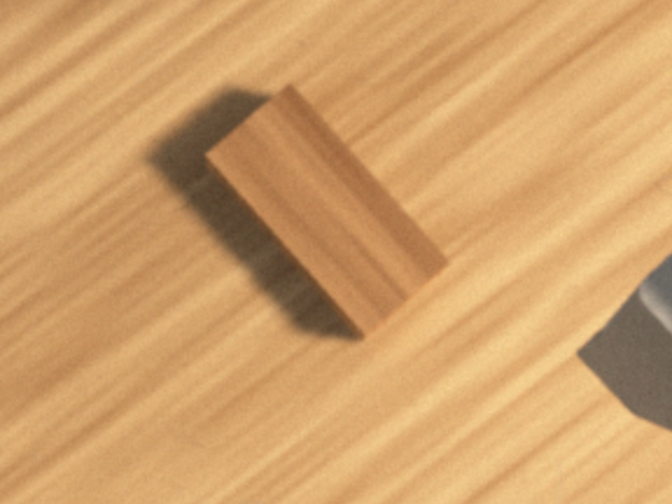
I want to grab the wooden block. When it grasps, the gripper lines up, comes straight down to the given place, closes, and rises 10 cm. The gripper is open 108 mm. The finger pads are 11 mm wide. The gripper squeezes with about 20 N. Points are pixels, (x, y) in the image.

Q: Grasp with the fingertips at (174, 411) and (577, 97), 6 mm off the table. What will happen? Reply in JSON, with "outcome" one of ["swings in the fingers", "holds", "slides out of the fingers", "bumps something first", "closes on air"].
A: {"outcome": "holds"}
